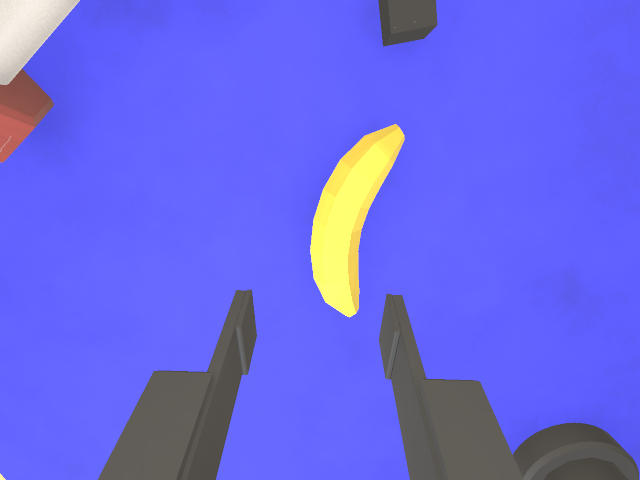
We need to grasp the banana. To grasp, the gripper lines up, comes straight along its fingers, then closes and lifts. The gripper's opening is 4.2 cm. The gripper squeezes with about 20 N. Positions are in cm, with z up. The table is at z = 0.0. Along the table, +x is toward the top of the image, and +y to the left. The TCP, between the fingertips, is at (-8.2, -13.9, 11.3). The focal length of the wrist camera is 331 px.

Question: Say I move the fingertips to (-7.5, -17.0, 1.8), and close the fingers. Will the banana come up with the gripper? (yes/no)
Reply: no
